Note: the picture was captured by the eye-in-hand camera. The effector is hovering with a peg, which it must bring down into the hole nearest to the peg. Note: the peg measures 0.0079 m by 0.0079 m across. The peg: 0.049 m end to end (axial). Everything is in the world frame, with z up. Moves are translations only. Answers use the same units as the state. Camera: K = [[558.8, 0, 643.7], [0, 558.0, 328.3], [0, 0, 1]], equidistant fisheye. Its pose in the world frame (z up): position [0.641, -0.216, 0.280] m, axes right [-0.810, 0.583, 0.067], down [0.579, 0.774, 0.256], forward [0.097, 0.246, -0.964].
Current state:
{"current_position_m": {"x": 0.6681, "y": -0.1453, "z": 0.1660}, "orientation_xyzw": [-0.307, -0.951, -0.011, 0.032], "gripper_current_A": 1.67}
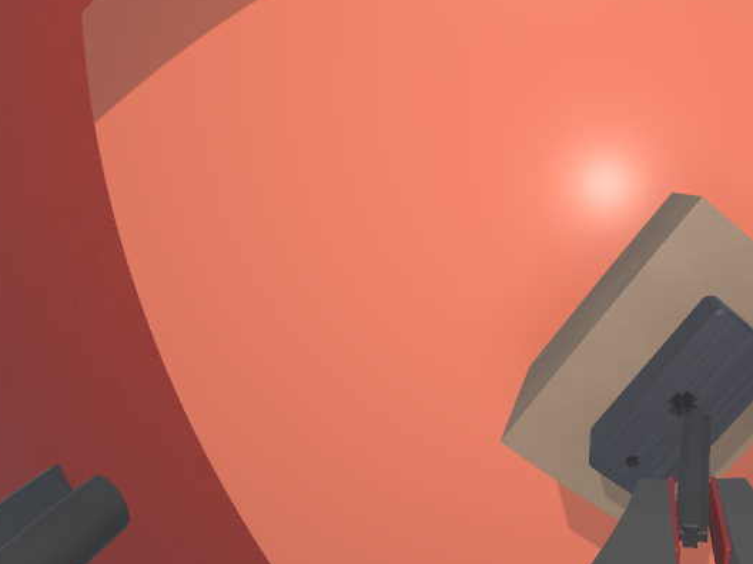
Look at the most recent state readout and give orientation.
[-0.307, -0.951, -0.011, 0.032]

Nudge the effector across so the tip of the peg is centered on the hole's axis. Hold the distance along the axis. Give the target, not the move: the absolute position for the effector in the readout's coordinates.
{"x": 0.6711, "y": -0.1445, "z": 0.1660}
